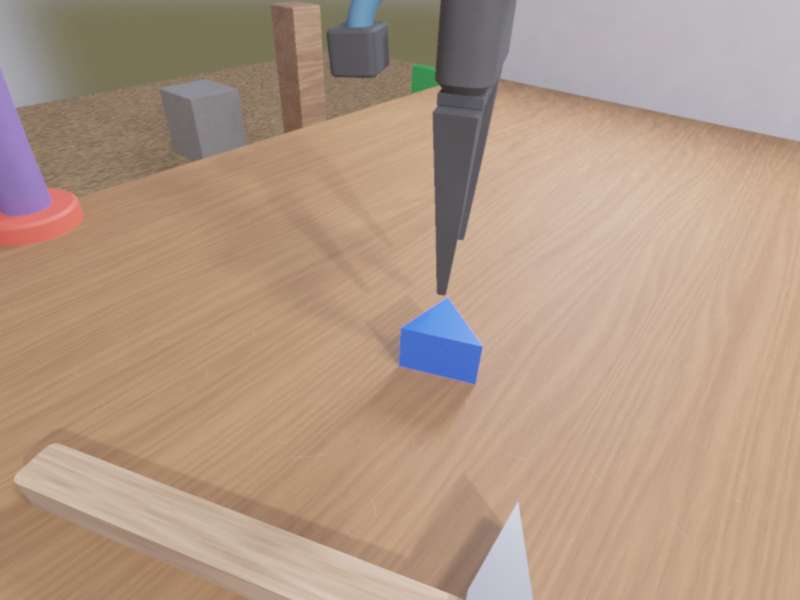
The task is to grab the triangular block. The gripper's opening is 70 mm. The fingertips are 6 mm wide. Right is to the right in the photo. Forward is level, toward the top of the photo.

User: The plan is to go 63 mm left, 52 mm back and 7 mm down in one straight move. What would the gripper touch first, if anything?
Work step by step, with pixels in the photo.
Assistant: Path of the gripper's tip: (451, 264) to (358, 315)
Height above the table: 70 mm to 63 mm
Nothing is in the way.
Answer: Nothing
